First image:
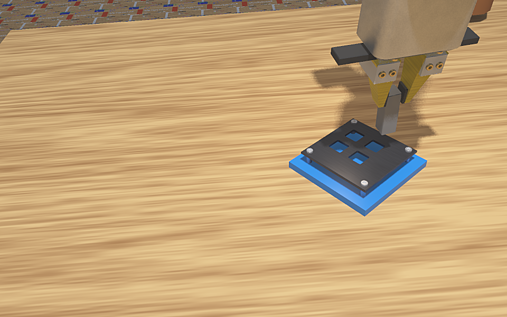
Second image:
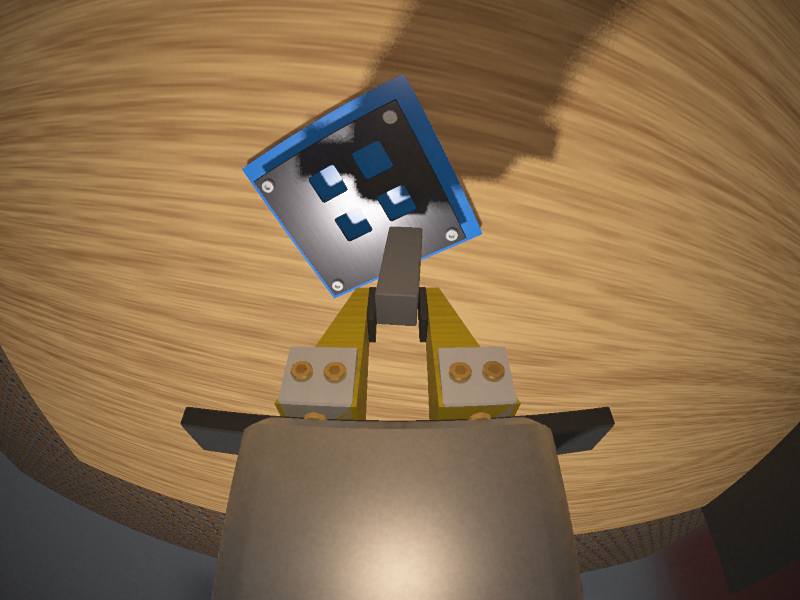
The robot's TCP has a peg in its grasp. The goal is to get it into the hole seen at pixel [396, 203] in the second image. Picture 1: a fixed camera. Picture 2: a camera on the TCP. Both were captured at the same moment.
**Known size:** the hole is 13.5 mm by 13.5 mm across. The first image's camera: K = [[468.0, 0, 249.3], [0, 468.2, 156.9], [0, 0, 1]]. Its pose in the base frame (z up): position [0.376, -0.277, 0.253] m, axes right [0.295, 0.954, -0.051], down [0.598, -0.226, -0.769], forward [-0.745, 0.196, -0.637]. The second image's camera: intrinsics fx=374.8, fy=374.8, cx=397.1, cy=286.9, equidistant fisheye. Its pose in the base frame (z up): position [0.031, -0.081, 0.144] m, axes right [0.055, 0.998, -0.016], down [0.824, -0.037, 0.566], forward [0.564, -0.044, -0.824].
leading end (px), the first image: (385, 129)
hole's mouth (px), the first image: (374, 145)
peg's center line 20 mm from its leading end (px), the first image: (387, 110)
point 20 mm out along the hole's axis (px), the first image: (377, 127)
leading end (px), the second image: (405, 240)
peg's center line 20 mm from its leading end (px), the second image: (401, 270)
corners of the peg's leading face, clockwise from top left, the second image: (388, 225), (422, 227), (421, 255), (389, 253)
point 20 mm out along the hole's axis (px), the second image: (395, 222)
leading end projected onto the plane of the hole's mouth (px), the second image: (405, 217)
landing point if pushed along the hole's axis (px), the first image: (381, 149)

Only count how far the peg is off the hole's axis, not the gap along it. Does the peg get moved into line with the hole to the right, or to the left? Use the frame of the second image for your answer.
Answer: left

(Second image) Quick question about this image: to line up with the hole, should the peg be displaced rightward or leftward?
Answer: It should be displaced leftward.

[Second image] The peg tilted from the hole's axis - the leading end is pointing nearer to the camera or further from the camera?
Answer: nearer

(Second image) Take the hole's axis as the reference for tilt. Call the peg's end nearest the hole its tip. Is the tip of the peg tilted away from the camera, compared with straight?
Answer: No

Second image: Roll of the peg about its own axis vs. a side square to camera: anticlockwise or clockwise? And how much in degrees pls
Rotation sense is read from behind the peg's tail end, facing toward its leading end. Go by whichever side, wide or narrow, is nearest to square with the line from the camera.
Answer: anticlockwise, 6°

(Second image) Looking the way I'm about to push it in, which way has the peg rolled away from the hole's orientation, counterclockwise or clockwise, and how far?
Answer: Clockwise, 28°.

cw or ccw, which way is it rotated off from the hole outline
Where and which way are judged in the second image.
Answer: cw

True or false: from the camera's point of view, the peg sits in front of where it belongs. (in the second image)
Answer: False

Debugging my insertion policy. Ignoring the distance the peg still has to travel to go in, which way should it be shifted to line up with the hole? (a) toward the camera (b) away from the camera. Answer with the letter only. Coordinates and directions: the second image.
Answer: a
